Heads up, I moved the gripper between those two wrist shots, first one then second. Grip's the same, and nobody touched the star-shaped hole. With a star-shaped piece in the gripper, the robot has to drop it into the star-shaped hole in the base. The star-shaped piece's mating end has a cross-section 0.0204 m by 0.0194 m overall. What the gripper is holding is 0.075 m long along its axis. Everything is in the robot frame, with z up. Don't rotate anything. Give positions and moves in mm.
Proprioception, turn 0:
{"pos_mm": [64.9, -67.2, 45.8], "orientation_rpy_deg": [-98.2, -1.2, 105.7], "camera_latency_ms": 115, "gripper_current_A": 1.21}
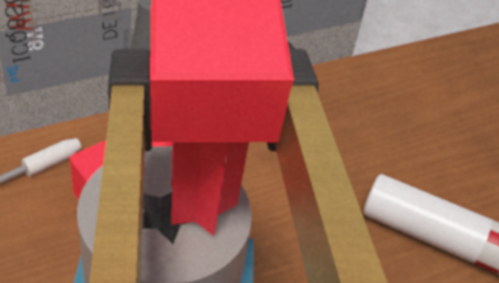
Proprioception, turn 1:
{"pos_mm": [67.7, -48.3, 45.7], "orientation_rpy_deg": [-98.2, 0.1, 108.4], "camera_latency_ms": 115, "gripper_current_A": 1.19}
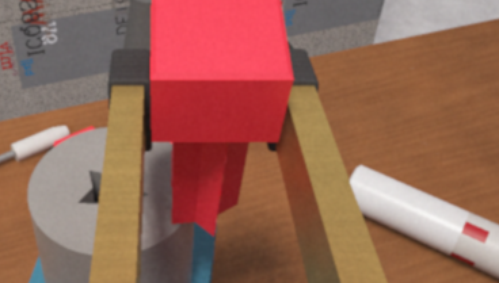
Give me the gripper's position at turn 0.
[64.9, -67.2, 45.8]
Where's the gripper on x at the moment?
67.7
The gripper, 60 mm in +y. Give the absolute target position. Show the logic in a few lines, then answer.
Now at [67.7, -48.3, 45.7]
Move by [0.0, 60.0, 0.0]
x: 67.7 + 0.0 = 67.7
y: -48.3 + 60.0 = 11.7
z: 45.7 + 0.0 = 45.7
=> [67.7, 11.7, 45.7]
